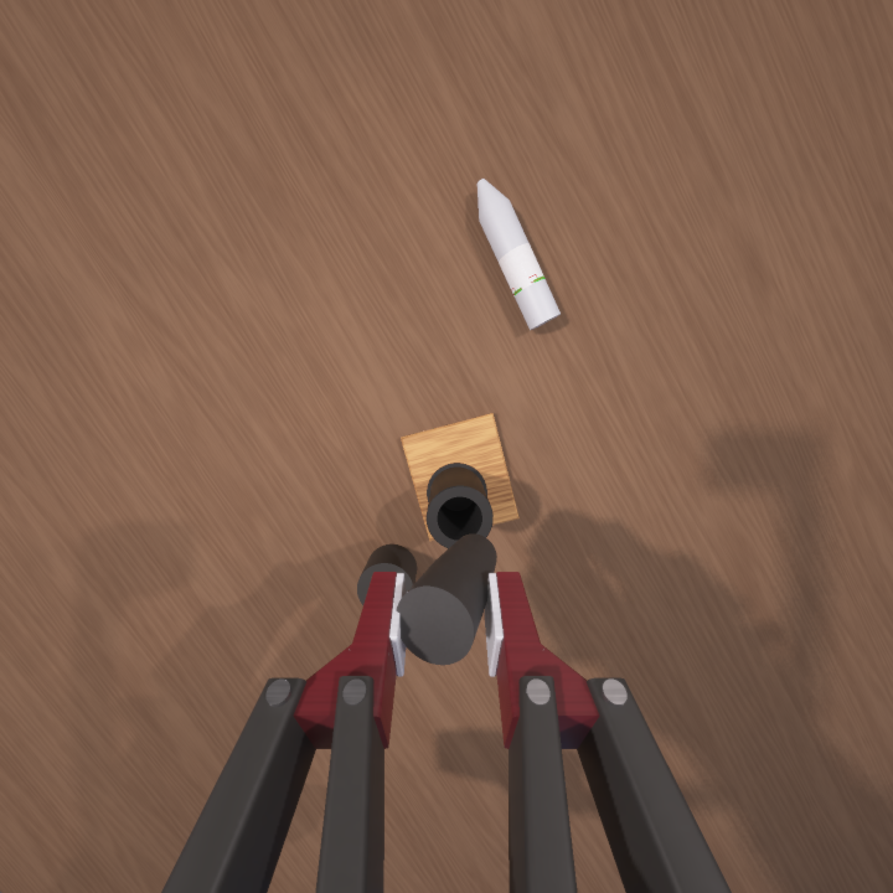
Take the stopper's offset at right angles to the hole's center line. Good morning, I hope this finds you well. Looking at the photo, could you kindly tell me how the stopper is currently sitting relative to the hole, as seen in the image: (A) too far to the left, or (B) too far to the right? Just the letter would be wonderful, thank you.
B
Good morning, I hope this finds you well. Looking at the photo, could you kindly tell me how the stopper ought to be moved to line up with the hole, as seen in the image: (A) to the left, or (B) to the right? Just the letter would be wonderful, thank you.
A
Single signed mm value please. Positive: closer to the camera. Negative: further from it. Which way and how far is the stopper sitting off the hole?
-3.0
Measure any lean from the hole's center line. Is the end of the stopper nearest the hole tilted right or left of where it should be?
right
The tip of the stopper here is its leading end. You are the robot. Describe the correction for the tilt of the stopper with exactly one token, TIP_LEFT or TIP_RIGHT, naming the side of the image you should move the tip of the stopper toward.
TIP_LEFT
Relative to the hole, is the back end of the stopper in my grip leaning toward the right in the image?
No
